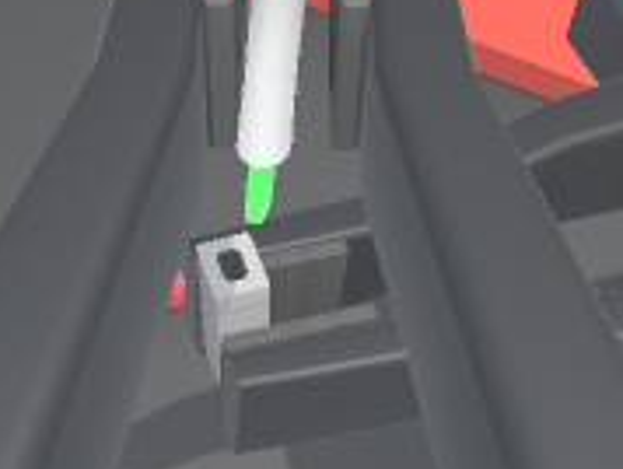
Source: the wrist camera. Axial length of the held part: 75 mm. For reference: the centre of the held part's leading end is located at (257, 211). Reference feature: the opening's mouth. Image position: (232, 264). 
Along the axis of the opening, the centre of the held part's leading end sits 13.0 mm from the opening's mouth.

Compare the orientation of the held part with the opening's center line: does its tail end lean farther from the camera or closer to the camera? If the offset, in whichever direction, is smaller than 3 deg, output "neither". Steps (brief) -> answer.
If it were straight, the held part would be seen about 40° from end-on
It's seen about 39° from end-on
Its tail end leans 40 - 39 = 1° closer to the camera, so its tip points farther from the camera
=> neither
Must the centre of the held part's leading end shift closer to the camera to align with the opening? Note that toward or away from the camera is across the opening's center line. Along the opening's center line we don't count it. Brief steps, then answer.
Tip at (257, 211), opening at (232, 264)
Gap along the axis ≈ 13.0 mm
Pushed straight in, it lands at (259, 278)
Its miss has a component of 14.8 px closer to the camera
Scale that way ≈ 6.45 px/mm
Offset = 14.8 / 6.45 = 2.3 mm
=> no
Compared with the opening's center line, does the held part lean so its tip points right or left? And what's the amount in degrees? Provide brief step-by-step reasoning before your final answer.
Tip at (257, 211)
30 mm back along its center line: (276, 15)
If it were straight, that would be at (253, 12)
The difference has a component of 23.1 px right
At about 10.3 px/mm, that's 23.1 / 10.3 = 2.2 mm
Its tail end leans asin(2.2 / 30) = 4° that way, so its tip points left
=> left, 4 deg
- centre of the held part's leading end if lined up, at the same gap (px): (228, 197)
